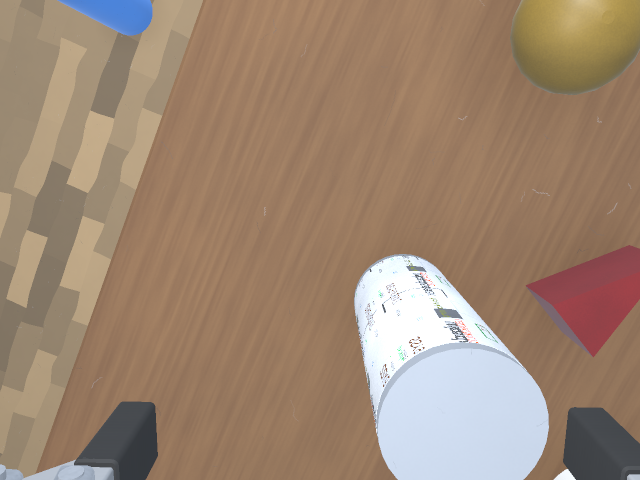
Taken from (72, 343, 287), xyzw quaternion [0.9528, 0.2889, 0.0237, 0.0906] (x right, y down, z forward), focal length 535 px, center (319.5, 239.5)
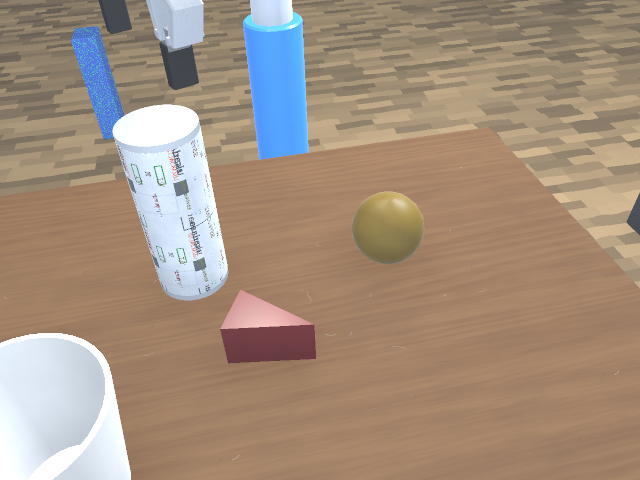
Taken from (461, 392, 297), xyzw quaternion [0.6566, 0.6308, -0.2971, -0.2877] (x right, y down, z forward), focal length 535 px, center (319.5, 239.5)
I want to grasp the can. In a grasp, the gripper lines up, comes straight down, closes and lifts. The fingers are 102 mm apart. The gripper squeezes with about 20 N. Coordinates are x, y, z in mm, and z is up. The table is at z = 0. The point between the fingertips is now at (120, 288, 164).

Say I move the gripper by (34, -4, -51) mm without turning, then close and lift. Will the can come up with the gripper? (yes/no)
yes
